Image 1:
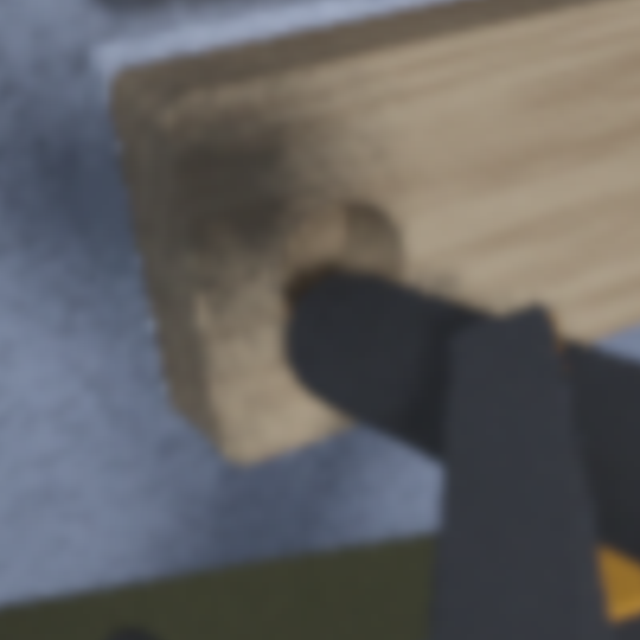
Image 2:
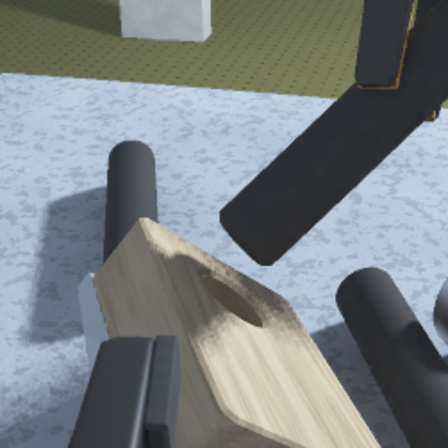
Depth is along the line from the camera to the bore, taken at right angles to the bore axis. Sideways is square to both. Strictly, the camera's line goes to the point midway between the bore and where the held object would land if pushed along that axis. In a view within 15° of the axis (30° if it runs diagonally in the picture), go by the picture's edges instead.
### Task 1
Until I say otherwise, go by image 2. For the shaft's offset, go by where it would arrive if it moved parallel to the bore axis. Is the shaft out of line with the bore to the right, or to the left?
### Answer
left

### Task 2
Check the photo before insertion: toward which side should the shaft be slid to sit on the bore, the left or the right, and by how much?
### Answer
The right, 7.9 mm

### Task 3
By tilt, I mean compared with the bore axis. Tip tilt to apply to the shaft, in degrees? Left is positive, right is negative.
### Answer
-7°

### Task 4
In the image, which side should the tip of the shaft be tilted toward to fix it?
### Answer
Right

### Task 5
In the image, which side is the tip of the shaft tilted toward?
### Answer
Left

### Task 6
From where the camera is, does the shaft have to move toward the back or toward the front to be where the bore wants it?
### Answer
front

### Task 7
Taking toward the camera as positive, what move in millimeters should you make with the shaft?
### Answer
3.4 mm

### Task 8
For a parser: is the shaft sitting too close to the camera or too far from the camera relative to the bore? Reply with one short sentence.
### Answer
It is too far from the camera.

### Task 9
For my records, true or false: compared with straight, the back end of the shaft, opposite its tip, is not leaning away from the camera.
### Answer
False
